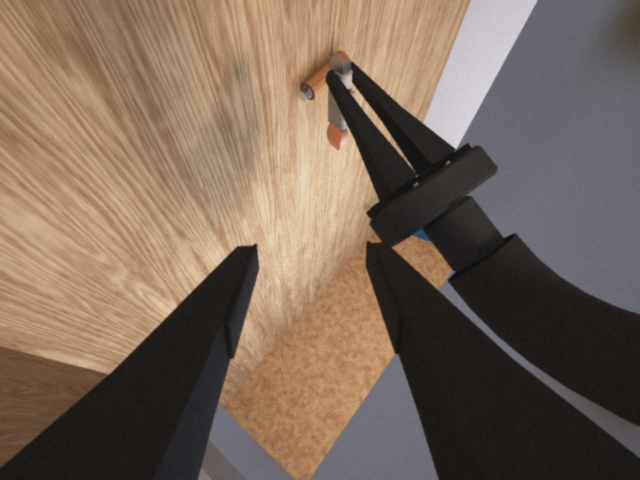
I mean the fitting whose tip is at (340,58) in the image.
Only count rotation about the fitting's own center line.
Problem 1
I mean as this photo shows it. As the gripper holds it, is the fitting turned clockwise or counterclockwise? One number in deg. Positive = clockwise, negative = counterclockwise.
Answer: -6

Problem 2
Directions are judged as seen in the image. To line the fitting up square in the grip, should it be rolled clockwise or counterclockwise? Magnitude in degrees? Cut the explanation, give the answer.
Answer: clockwise, 6 deg

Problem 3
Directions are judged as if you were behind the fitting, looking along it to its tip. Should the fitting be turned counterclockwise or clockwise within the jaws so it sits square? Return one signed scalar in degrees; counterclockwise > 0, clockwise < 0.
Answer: 6

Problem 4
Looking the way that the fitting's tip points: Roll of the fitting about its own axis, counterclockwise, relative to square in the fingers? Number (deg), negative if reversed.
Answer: -6
